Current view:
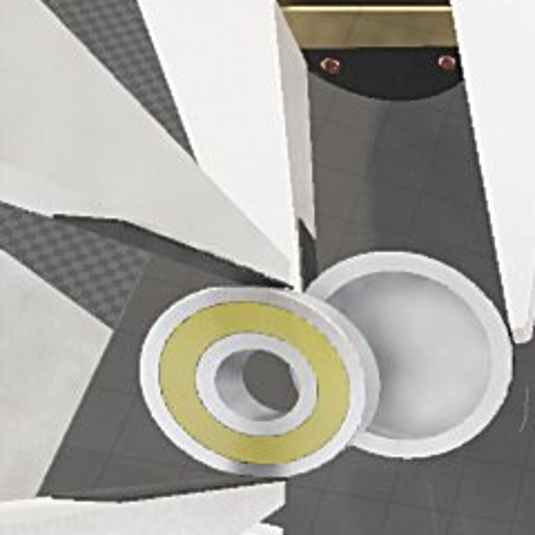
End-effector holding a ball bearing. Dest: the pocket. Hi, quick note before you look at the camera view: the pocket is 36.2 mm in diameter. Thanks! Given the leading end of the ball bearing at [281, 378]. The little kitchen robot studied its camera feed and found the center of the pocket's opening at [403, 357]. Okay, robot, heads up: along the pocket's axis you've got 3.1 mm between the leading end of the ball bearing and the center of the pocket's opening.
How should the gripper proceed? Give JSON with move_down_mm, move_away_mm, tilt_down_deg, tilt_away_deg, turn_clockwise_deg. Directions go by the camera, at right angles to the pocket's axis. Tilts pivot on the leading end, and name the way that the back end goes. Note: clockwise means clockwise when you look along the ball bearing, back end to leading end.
{"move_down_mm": -2.2, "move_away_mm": -22.6, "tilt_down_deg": -4, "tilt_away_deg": 1, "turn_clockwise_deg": 0}
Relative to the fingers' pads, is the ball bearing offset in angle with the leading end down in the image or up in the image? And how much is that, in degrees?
10° up
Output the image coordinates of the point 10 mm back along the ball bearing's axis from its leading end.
[262, 384]
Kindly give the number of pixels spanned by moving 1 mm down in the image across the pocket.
4.8
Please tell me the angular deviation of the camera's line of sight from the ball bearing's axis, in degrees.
19
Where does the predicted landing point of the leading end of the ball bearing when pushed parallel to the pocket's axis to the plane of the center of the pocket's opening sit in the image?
[287, 378]
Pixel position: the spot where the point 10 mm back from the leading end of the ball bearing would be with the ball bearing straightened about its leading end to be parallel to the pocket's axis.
[260, 380]
